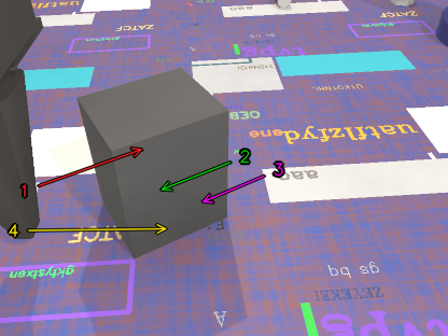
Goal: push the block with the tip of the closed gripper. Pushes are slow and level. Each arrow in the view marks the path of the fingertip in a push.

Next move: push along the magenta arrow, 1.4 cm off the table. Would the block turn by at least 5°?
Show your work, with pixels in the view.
The push goes from (264, 175) to (203, 201).
In the view, it goes mostly left.
The center of mass is at (157, 162). Projected to the push's height, it's at (161, 191).
The push's line passes below the center of mass.
Pushing left, below the center of mass, turns it clockwise.
Answer: Yes.
